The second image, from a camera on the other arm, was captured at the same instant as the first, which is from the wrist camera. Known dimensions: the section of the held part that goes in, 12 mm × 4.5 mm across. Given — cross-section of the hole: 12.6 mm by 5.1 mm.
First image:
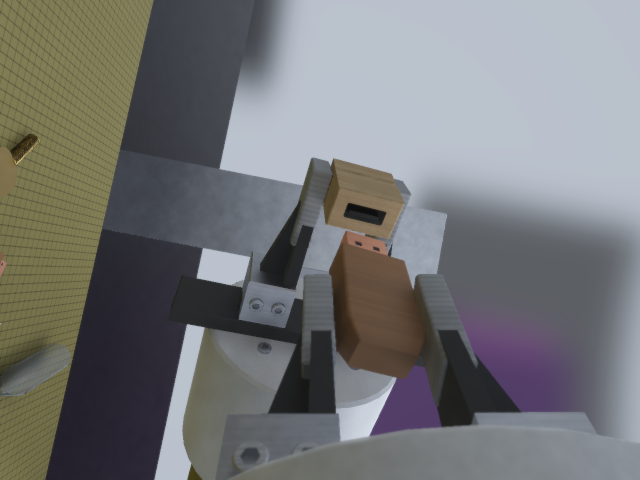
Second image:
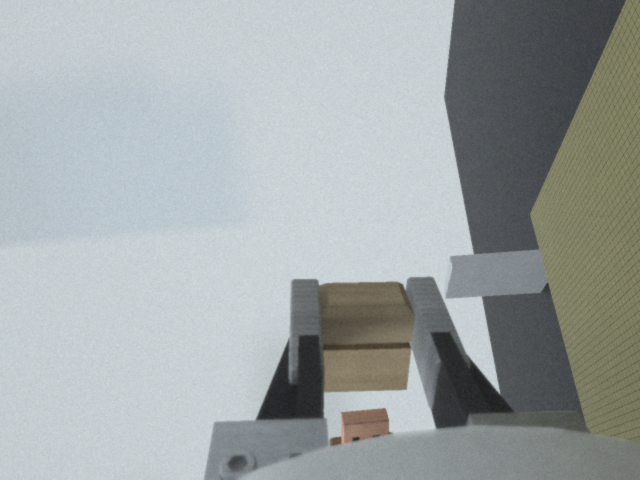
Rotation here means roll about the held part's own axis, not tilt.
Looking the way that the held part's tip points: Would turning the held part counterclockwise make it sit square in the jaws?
yes
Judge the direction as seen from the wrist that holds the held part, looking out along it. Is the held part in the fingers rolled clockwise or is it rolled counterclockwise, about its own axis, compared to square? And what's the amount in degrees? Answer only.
clockwise, 18.9 deg
